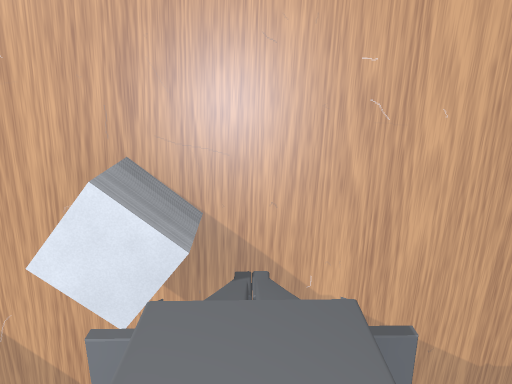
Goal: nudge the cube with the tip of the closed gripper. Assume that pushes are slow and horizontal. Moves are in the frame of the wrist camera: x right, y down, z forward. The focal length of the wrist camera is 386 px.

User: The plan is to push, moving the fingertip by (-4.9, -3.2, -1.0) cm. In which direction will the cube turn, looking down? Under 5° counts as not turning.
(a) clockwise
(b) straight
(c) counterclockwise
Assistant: c

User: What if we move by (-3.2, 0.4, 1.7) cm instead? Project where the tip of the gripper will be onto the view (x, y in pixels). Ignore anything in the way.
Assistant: (187, 283)

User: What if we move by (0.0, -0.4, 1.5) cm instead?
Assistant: (252, 268)

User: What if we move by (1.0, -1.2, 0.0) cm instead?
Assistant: (274, 256)

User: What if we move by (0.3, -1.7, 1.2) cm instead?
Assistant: (257, 242)

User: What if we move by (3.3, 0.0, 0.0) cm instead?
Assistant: (325, 283)

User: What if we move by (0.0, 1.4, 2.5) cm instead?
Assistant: (252, 299)
